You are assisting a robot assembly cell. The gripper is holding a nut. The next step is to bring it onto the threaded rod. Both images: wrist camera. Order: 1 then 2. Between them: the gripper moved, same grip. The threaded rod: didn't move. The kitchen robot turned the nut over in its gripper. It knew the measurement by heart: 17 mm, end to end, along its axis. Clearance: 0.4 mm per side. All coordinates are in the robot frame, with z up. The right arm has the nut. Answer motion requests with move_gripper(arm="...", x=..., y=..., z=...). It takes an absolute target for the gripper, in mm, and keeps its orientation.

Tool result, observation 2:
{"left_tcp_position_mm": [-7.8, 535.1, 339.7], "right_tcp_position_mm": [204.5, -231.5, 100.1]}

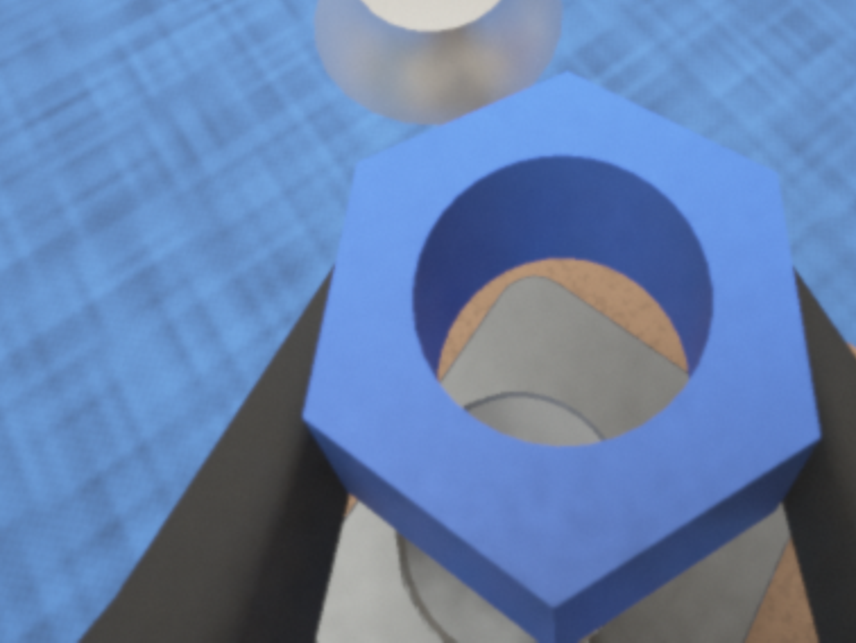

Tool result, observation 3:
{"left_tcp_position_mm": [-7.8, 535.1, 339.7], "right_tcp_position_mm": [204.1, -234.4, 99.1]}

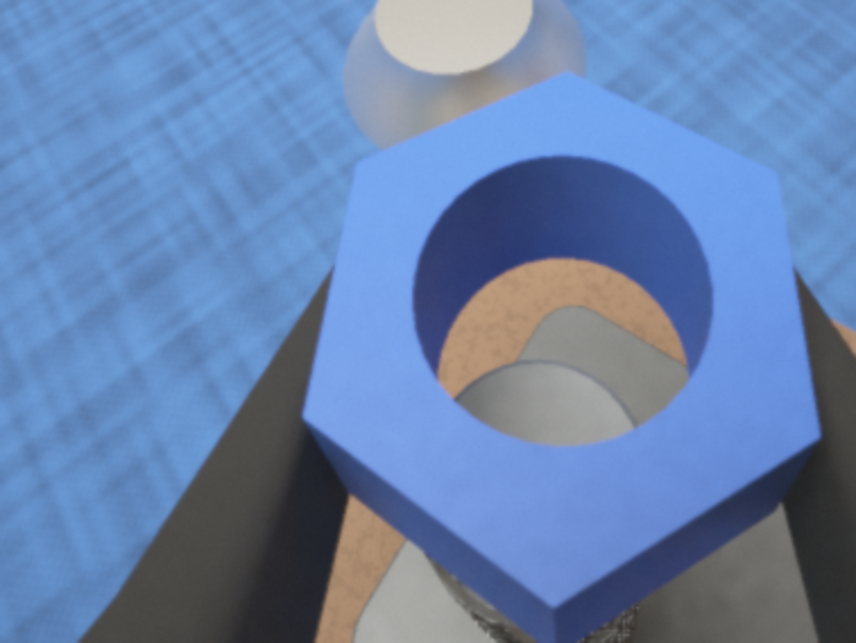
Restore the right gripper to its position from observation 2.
move_gripper(arm="right", x=204.5, y=-231.5, z=100.1)

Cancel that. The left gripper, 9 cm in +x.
move_gripper(arm="left", x=82.2, y=535.1, z=339.7)
